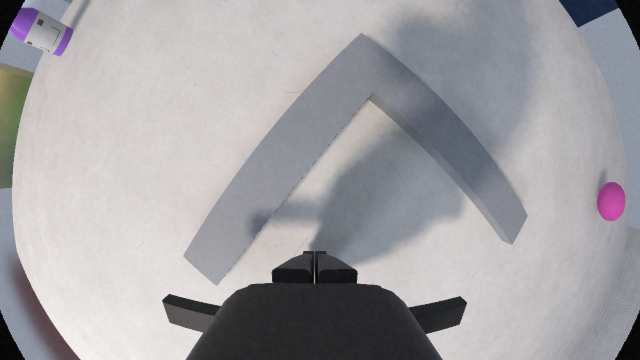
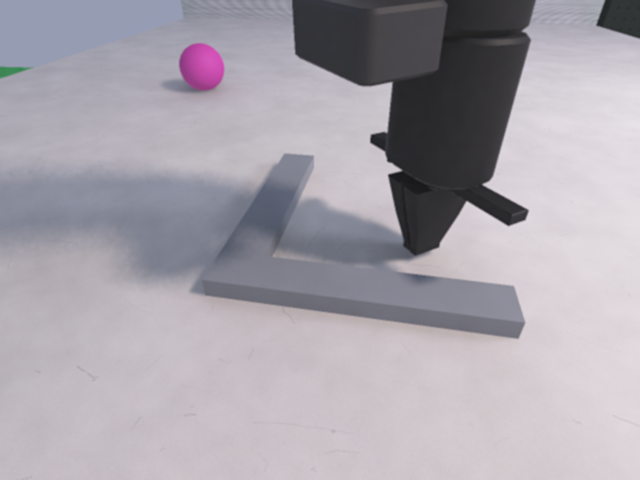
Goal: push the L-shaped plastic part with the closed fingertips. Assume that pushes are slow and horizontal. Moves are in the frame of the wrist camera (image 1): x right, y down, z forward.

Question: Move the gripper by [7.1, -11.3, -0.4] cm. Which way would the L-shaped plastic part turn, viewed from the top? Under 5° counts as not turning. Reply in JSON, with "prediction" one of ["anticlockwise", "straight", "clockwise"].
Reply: {"prediction": "straight"}
